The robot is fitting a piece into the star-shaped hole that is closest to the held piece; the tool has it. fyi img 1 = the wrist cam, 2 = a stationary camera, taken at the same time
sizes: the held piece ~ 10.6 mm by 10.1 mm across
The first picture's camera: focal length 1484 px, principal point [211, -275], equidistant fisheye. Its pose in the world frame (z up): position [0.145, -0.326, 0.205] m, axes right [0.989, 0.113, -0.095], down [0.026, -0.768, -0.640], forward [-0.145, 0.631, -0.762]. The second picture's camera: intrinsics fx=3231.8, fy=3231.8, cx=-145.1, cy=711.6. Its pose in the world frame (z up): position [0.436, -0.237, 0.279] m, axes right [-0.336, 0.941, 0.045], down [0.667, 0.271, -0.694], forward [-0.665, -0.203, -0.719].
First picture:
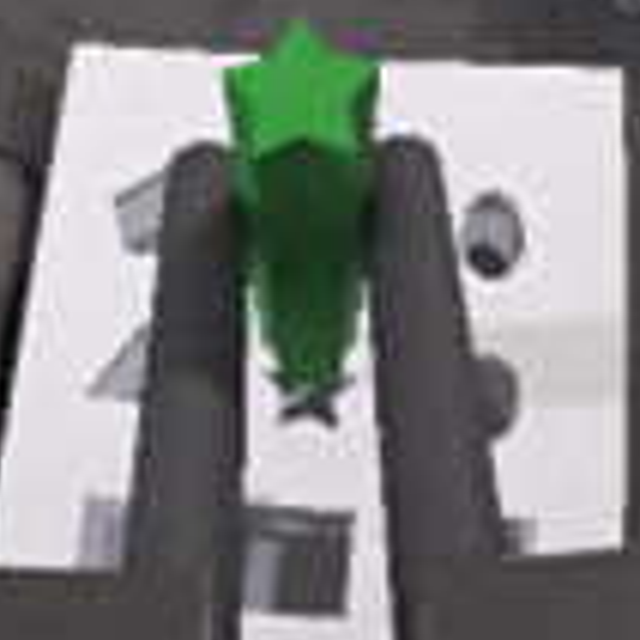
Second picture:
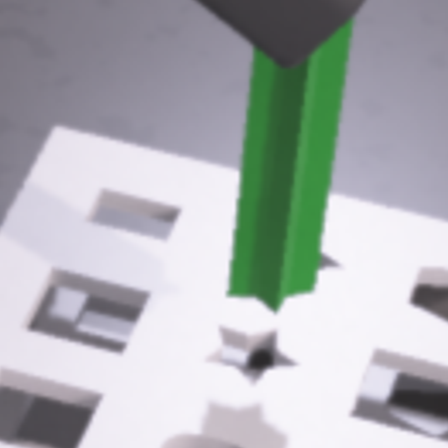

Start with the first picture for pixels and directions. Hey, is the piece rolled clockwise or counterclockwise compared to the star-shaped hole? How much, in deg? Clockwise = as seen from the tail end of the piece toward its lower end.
6 degrees counterclockwise
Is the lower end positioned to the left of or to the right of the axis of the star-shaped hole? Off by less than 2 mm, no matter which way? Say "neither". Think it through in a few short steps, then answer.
Lower end at [309, 358], star-shaped hole at [309, 389]
Gap along the axis ≈ 10.6 mm
Pushed straight in, it lands at [312, 383]
Its miss has a component of 3.3 px right
Scale that way ≈ 8.65 px/mm
Offset = 3.3 / 8.65 = 0.4 mm
Answer: neither
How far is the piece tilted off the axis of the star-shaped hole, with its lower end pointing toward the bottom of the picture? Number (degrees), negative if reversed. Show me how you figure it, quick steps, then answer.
Lower end at [309, 358]
50 mm back along its center line: [305, 210]
If it were straight, that would be at [287, 189]
The difference has a component of 21.0 px toward the bottom of the picture
At about 11.64 px/mm, that's 21.0 / 11.64 = 1.8 mm
Its tail end leans asin(1.8 / 50) = 2° that way, so its lower end points toward the top of the picture
Answer: -2
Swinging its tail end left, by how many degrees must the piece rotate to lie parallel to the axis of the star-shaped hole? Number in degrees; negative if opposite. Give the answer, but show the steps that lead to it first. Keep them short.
Lower end at [309, 358]
50 mm back along its center line: [305, 210]
If it were straight, that would be at [287, 189]
The difference has a component of 17.9 px right
At about 12.63 px/mm, that's 17.9 / 12.63 = 1.4 mm
Its tail end leans asin(1.4 / 50) = 2° that way, so its lower end points left
Answer: +2
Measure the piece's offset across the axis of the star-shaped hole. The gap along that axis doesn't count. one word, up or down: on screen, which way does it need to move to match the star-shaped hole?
down
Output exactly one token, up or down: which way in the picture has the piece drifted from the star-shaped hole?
up
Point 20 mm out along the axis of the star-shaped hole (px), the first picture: [303, 341]
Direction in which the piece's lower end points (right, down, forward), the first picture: [0.07, 0.61, 0.79]
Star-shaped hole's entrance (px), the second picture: [250, 352]
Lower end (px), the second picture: [268, 285]
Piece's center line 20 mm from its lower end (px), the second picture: [285, 147]
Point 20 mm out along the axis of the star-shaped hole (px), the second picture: [273, 217]
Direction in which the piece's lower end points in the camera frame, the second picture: [0.00, 0.68, 0.73]
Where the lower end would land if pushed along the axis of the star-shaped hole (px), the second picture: [256, 355]
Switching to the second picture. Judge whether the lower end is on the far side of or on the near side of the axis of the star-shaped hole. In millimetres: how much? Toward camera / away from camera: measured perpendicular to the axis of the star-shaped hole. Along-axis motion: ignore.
0.4 mm to the near side
